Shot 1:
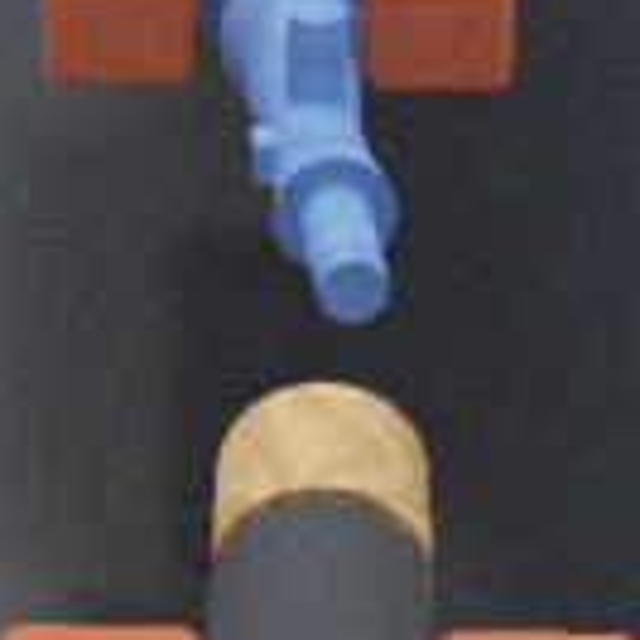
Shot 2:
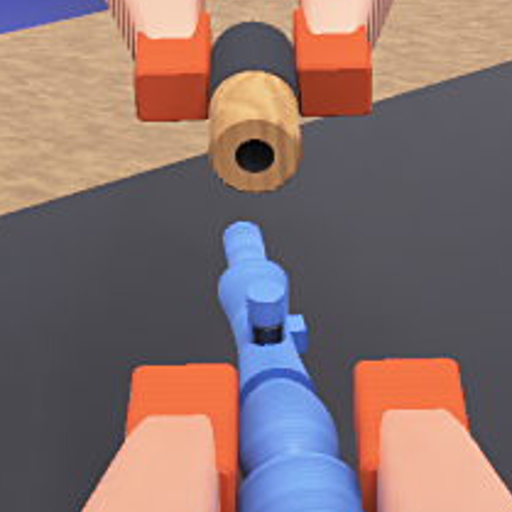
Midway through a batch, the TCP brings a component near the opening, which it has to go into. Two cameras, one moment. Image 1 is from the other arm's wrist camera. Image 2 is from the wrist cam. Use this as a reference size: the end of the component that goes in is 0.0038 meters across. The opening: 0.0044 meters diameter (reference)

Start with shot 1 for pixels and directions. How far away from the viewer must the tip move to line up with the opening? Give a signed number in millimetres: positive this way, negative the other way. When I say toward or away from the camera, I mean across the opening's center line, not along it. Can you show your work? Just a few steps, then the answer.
Shot 1: tip at (353, 291), opening at (322, 472)
Shot 2: tip at (241, 236), opening at (254, 156)
Let g be the gap along the axis, d the offset away from shot 1's camera, and s the offset to the right in shot 1
s ≈ 1.5 mm
In shot 1 it looks 9.5 mm out along the axis: 0.5 g - 0.87 d + 0.01 s = 9.5
In shot 2 it looks 8.2 mm out along the axis: 0.52 g + 0.85 d = 8.2
Solving: g = 17.3 mm, d = -0.9 mm
So: 0.9
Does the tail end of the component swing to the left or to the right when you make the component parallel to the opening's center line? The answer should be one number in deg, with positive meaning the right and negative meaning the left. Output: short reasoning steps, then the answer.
Tip at (353, 291)
30 mm back along its center line: (297, 62)
If it were straight, that would be at (353, 64)
The difference has a component of 55.3 px to the left
At about 16.61 px/mm, that's 55.3 / 16.61 = 3.3 mm
Its tail end leans asin(3.3 / 30) = 6° that way, so its tip points to the right
So: 6
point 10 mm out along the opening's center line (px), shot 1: (324, 374)
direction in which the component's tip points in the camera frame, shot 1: [0.11, 0.50, -0.86]
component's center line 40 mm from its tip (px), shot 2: (298, 500)
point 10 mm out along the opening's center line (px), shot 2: (256, 205)
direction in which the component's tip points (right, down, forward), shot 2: [-0.15, -0.55, 0.82]
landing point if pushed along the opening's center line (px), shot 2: (240, 149)
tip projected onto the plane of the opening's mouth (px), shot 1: (353, 455)
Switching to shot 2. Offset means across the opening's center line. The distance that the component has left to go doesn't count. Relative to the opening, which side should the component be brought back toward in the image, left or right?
Right
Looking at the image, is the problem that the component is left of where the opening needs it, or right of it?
It's left of it.
